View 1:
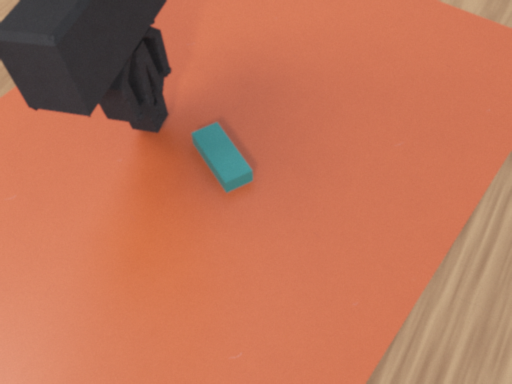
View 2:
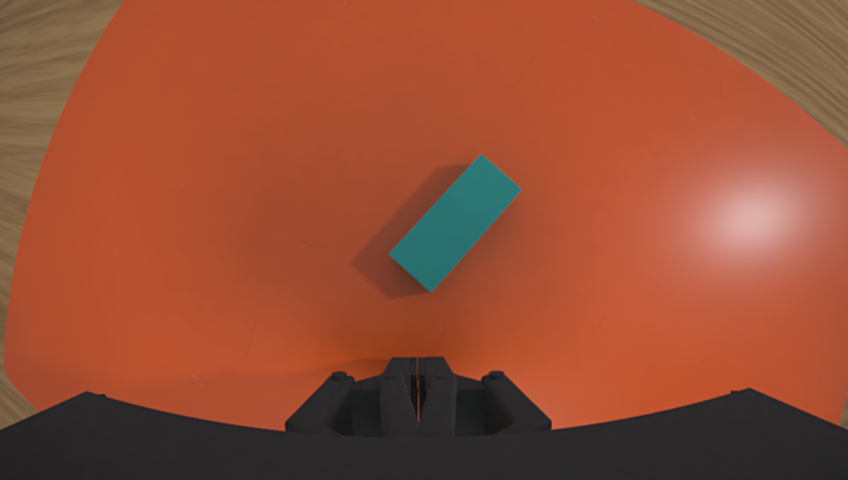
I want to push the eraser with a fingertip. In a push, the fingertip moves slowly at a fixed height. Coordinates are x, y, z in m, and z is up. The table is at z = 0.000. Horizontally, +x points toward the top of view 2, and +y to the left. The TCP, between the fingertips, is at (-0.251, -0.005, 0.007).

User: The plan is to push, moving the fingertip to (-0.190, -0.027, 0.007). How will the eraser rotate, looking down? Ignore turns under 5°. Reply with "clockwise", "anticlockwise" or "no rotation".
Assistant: no rotation

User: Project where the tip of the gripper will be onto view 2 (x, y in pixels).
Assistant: (478, 215)

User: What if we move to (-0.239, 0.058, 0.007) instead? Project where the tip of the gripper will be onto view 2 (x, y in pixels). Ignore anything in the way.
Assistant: (252, 343)

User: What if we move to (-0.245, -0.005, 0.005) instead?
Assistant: (417, 365)

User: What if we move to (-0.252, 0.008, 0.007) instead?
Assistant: (381, 384)

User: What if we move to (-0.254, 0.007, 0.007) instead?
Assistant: (382, 390)

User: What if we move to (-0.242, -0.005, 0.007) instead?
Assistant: (417, 359)
